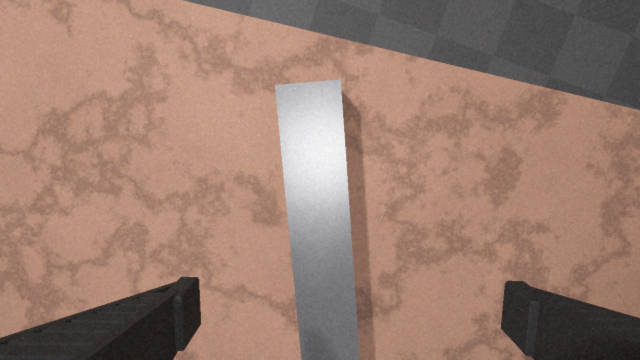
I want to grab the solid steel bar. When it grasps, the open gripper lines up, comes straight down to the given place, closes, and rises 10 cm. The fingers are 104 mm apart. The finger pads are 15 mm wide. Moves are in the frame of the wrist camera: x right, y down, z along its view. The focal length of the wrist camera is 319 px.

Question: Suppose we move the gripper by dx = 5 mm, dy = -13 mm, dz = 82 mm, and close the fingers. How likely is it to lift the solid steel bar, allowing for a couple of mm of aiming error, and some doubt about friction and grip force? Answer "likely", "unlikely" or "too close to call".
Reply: likely

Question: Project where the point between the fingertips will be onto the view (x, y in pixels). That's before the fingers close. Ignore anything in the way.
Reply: (346, 229)

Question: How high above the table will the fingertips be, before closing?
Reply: 13 mm
